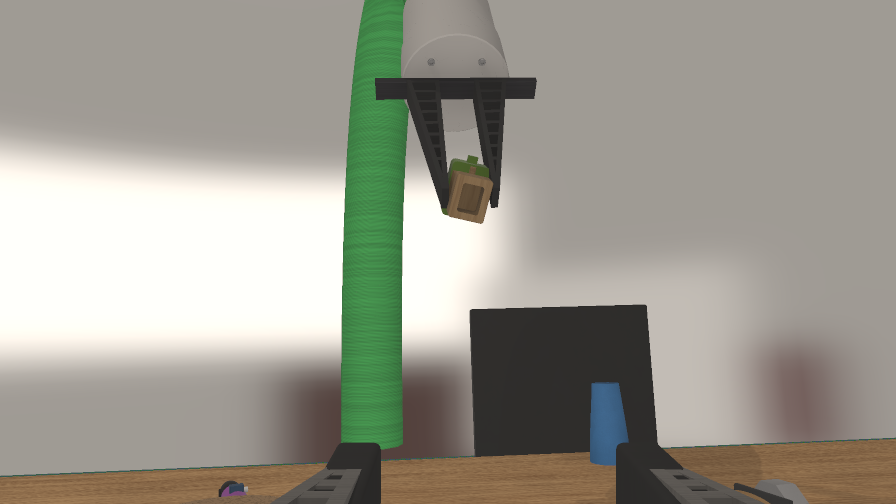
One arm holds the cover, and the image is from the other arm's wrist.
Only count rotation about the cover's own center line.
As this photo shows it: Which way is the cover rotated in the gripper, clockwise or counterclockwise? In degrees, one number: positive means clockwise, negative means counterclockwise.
14

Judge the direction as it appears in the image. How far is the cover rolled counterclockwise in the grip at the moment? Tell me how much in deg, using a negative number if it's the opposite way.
-14
